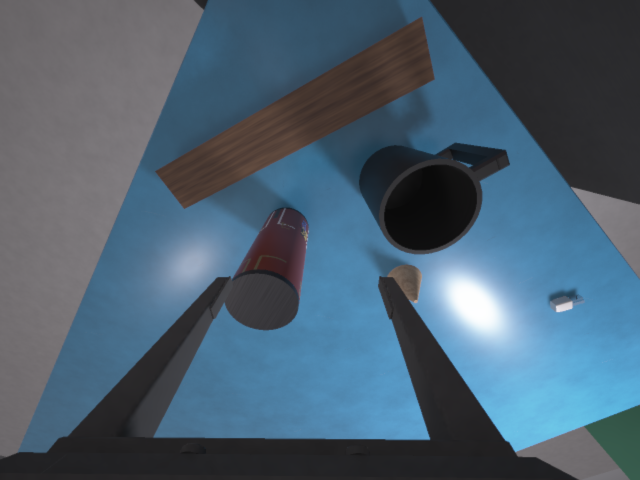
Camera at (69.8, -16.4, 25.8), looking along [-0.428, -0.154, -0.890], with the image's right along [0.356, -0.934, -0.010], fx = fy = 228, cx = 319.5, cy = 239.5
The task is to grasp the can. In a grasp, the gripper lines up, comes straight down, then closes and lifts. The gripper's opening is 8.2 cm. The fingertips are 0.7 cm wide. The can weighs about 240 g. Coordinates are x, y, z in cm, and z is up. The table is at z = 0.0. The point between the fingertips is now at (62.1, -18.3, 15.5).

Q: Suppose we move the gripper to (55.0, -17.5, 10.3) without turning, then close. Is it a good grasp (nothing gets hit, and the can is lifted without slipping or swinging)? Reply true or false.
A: false

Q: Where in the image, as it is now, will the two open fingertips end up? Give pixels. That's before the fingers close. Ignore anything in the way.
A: (228, 303) and (320, 303)

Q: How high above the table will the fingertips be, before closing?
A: 10.3 cm

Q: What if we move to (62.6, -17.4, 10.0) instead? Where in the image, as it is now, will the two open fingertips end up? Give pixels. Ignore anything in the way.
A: (247, 228) and (355, 227)

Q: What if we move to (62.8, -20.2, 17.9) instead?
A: (257, 313) and (434, 314)
